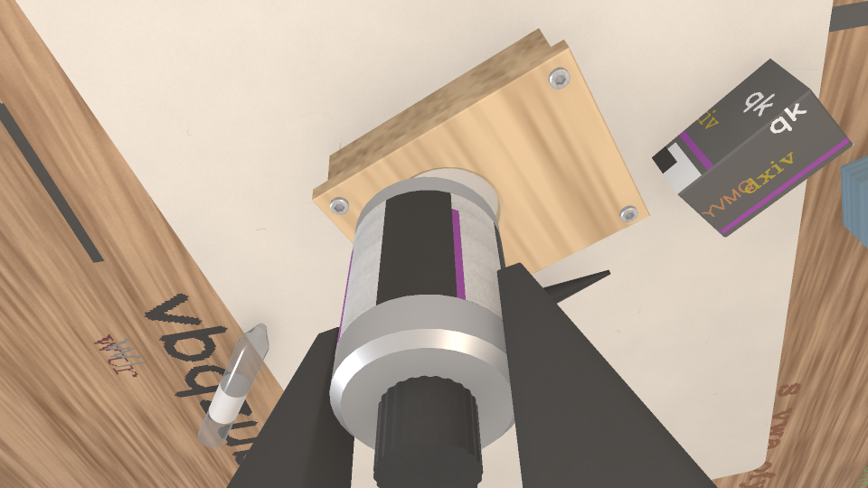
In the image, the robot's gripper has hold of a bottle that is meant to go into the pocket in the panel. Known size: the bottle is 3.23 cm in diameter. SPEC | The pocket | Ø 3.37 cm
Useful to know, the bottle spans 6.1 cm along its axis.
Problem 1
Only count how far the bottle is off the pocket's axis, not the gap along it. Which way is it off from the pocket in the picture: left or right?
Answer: Left
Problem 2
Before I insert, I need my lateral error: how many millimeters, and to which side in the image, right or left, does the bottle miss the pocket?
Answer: 5.0 mm, left
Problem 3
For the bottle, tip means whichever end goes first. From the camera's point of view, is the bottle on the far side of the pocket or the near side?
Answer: The near side
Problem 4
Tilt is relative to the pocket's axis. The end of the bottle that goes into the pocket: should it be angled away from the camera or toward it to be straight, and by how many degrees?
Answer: Toward the camera, 3°
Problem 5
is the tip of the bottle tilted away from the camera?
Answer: yes
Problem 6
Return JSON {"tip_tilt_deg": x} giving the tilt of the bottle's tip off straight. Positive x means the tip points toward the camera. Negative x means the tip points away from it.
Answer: {"tip_tilt_deg": -3}
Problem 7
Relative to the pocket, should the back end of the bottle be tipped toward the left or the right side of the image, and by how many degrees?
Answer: Toward the right side, 4 degrees
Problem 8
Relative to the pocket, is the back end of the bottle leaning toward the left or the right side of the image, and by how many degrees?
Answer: Toward the left side, 4 degrees
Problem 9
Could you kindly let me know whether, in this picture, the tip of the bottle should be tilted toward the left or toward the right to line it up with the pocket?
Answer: The tip should be tilted toward the left.
